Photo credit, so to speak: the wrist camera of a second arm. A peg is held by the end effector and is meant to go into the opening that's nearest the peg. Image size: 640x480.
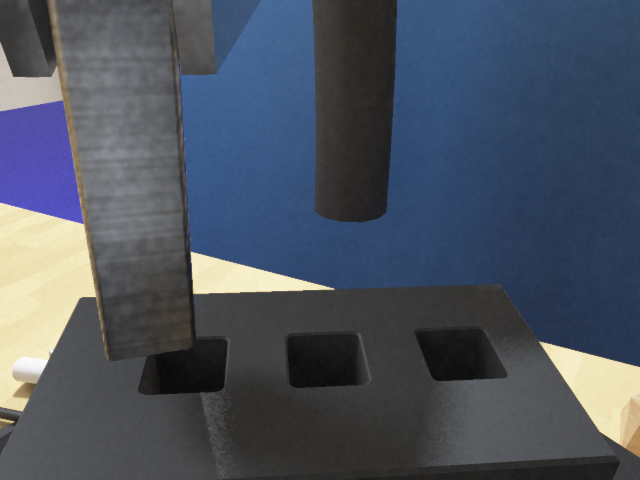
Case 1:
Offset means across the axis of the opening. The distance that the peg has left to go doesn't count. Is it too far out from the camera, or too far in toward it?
Too far in toward the camera, 1 mm.
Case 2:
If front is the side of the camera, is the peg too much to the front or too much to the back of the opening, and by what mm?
Too much to the front, 1 mm.
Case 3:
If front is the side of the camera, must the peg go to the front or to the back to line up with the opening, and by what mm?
To the back, 1 mm.
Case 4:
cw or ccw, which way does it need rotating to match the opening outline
cw
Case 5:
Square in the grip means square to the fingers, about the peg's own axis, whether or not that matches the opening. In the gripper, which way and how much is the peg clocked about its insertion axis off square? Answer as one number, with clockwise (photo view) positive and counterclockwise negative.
-9°
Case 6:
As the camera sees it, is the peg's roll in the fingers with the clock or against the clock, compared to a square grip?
against the clock
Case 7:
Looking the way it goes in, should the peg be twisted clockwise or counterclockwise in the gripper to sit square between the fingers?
It should be twisted clockwise in the gripper.
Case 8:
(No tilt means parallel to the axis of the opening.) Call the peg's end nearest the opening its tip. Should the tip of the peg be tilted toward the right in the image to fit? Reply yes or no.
yes
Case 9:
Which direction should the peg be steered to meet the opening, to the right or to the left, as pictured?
It should be steered to the right.
